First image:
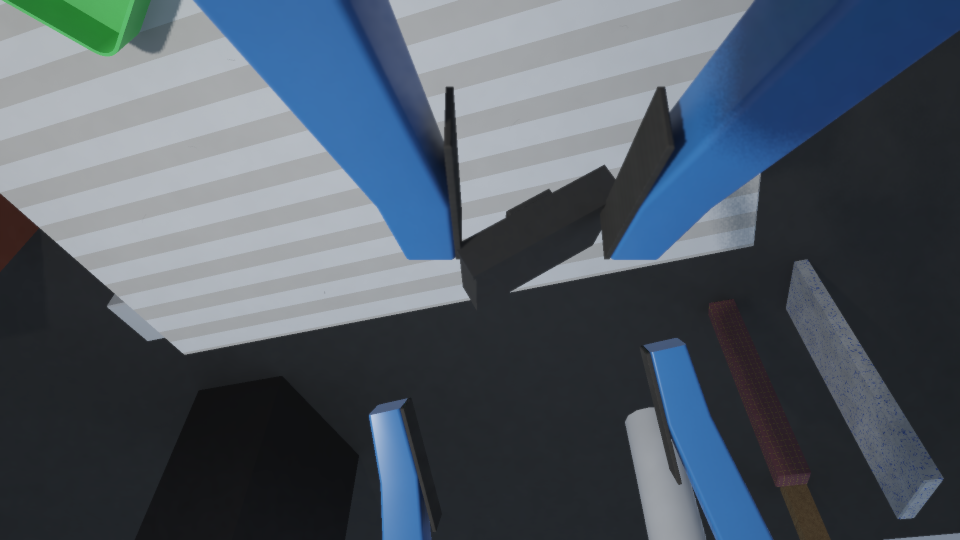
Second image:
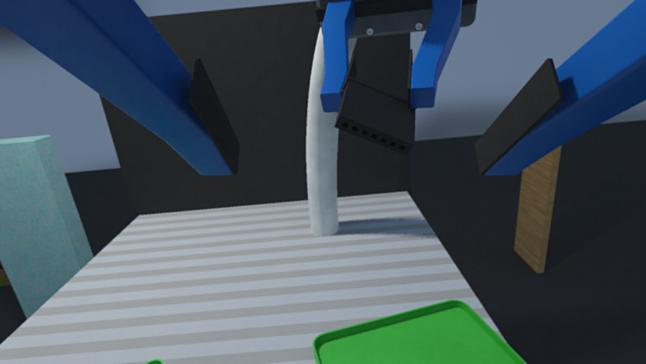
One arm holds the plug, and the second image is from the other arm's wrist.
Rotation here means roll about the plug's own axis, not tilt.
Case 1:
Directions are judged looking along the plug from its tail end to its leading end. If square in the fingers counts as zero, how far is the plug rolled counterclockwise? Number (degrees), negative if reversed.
30.1
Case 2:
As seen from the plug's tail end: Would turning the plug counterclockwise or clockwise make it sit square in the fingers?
Clockwise
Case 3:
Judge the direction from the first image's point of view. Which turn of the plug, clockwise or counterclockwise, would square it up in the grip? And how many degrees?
Clockwise, 30.1°
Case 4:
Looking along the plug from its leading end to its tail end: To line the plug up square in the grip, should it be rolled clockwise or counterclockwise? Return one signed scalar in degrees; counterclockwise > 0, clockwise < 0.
30.1
